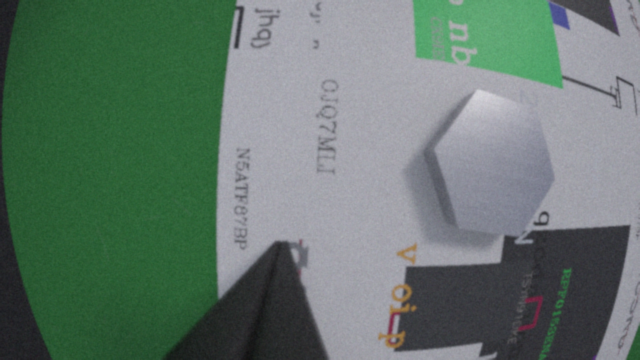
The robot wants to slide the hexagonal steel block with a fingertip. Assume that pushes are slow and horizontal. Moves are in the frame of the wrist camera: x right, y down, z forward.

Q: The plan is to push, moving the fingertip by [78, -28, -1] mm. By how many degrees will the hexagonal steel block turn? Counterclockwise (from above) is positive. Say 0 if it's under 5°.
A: 0
